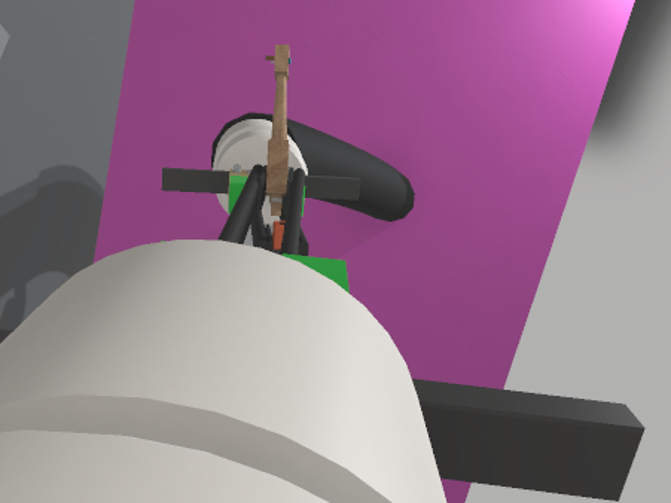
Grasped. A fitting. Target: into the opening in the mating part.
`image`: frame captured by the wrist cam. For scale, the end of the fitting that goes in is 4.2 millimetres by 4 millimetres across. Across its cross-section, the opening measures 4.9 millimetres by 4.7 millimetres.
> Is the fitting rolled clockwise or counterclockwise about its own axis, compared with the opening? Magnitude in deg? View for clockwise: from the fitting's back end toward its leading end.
Unclear from this view: probably between 44 degrees clockwise and 21 degrees counterclockwise. A closer look or another angle would help.
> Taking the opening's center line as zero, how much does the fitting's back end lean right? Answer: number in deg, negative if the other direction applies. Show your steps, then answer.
Leading end at [276, 215]
50 mm back along its center line: [280, 90]
If it were straight, that would be at [284, 86]
The difference has a component of 4.1 px left
At about 2.57 px/mm, that's 4.1 / 2.57 = 1.6 mm
Its back end leans asin(1.6 / 50) = 2° that way, so its leading end points right
Answer: -2
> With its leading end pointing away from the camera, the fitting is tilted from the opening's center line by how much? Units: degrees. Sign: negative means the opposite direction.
-14
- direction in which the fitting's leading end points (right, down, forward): [-0.04, 1.00, -0.08]
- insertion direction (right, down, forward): [-0.07, 0.98, 0.16]
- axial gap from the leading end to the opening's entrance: 3.0 mm
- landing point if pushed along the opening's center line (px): [275, 223]
